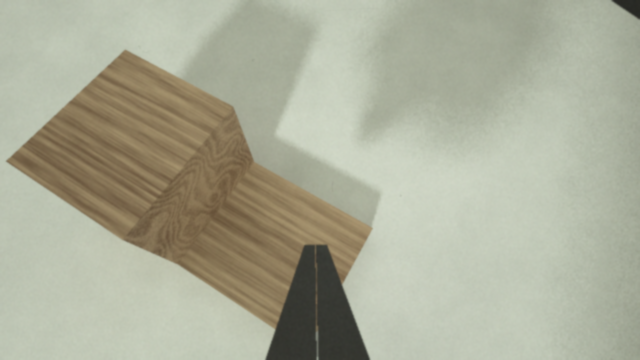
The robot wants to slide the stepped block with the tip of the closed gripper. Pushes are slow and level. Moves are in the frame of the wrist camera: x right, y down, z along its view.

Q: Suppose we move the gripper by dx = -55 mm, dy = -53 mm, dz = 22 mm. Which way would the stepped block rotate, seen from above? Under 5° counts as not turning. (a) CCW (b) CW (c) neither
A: a
